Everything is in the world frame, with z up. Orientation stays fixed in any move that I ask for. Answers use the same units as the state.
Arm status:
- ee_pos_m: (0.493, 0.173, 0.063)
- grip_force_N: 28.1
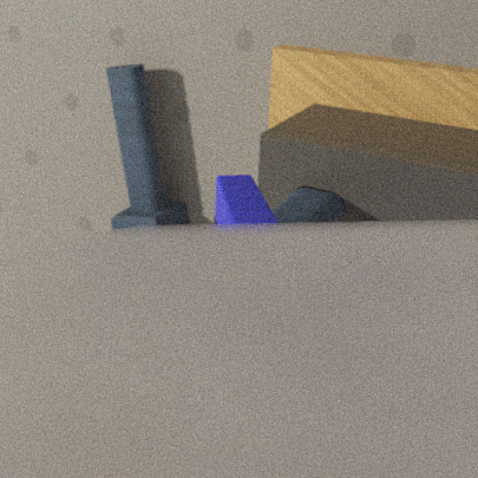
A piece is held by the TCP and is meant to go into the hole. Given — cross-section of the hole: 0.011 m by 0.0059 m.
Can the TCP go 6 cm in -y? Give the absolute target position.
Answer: (0.493, 0.113, 0.063)
